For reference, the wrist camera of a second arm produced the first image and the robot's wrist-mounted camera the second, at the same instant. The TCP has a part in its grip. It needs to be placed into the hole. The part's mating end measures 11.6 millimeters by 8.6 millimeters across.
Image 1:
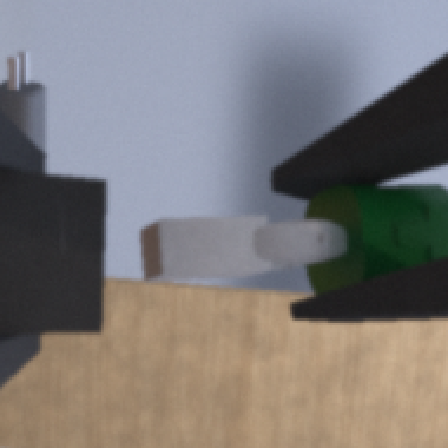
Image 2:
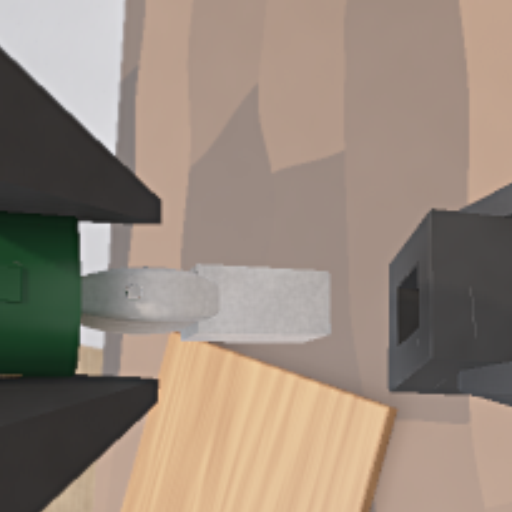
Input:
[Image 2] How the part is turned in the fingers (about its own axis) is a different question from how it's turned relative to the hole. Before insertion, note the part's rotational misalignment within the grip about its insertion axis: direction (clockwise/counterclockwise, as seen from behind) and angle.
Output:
Counterclockwise, 9°
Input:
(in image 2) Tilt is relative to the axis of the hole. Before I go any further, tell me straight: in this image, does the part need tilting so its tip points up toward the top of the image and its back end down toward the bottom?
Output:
No
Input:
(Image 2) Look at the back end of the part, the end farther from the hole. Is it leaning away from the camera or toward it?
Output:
Toward it
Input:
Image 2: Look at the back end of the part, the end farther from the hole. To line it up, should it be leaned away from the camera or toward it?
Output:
Away
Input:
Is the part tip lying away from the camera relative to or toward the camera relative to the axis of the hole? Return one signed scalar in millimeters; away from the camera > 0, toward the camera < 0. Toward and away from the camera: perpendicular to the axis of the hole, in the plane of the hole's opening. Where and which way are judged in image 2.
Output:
1.5
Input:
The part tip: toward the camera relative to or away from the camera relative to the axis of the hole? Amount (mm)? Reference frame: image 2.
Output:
away, 1.5 mm
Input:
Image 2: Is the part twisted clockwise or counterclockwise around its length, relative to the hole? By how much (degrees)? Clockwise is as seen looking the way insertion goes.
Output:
clockwise, 8°
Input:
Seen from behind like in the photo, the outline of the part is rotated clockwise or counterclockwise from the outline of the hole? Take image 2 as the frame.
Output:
clockwise
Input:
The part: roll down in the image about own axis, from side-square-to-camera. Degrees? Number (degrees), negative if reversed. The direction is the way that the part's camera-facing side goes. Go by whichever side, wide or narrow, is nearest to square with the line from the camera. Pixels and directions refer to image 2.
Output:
-8
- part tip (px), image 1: (150, 251)
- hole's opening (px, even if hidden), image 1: (75, 254)
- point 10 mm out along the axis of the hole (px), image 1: (141, 256)
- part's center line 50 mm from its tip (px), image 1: (426, 240)
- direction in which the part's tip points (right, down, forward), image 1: [-0.88, 0.07, -0.47]
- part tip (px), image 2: (316, 308)
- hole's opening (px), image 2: (406, 306)
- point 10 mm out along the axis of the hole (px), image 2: (336, 300)
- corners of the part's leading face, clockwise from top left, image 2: (304, 285), (329, 273), (330, 334), (305, 341)
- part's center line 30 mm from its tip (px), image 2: (80, 300)
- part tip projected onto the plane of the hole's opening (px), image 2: (403, 315)
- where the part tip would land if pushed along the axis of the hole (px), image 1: (71, 248)
